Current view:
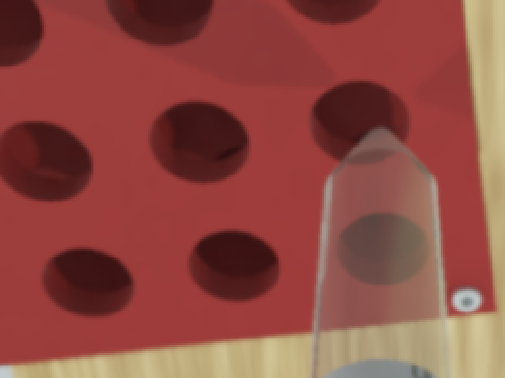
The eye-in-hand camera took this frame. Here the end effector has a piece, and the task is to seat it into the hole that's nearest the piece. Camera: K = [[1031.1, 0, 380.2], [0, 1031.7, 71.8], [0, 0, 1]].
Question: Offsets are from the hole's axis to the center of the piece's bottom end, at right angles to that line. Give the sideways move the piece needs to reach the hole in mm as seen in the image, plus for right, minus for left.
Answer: -3.5 mm
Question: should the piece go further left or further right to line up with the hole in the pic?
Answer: further left
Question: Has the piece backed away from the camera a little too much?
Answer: No
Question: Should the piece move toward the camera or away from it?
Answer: away
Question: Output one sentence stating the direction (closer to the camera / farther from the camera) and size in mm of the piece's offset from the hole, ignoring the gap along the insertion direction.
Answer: The piece is 4.3 mm closer to the camera.
